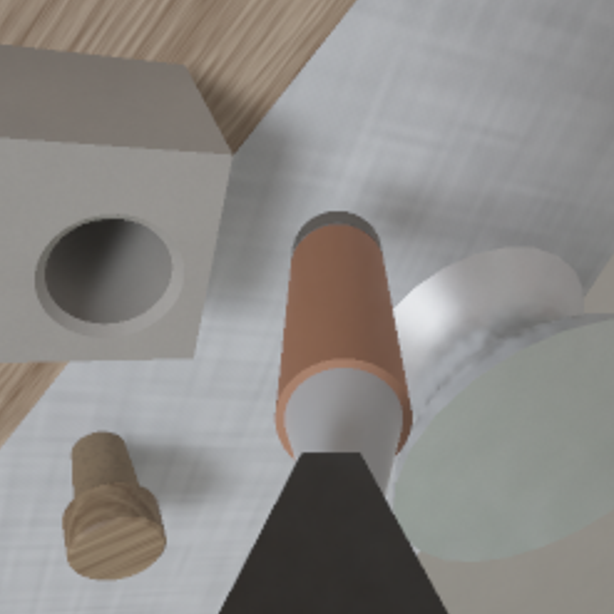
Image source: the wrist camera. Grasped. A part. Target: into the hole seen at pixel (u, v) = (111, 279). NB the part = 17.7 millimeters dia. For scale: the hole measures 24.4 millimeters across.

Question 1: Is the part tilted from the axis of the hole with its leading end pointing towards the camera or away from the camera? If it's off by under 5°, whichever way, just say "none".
away
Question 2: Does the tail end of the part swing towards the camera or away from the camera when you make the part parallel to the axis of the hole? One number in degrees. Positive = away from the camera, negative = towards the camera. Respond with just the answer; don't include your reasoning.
21
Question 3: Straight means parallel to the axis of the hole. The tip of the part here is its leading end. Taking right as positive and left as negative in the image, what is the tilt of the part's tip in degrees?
13°
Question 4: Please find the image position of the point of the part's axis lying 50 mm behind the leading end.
(341, 366)
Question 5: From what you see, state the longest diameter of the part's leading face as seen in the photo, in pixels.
79 px
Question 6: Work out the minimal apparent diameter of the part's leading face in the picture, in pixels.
75 px
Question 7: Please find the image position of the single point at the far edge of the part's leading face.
(346, 288)
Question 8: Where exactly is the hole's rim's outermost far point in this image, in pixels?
(136, 323)
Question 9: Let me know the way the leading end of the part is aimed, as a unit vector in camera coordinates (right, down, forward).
[0.04, -0.47, 0.88]
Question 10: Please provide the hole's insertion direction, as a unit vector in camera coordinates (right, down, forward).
[-0.30, -0.65, 0.70]
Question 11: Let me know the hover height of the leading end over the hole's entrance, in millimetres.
5.5 mm
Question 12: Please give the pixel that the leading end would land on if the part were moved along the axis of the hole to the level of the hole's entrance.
(327, 238)
